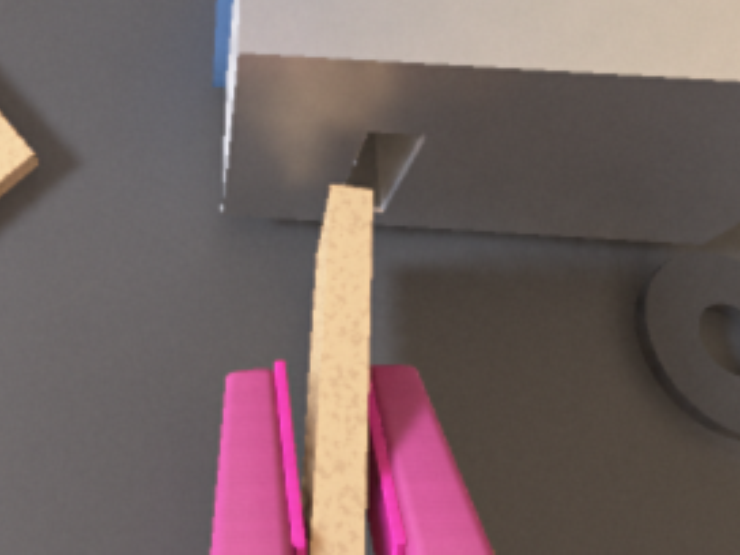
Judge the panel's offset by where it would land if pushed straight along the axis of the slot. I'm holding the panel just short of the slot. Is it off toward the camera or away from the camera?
It's off away from the camera.
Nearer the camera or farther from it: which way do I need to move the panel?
Nearer the camera.
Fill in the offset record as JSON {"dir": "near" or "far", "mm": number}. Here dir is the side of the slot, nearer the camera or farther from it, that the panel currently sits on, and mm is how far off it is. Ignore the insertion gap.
{"dir": "far", "mm": 4.1}
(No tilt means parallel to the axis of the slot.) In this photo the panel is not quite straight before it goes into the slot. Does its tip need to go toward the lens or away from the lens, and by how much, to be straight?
Toward the lens, 3°
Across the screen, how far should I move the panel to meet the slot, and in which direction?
5.1 mm to the right
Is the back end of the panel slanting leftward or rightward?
It slants leftward.
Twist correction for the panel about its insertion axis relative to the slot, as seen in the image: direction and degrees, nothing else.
clockwise 3°
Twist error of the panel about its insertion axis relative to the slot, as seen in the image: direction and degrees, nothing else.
counterclockwise 3°
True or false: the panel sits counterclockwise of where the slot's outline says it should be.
True.
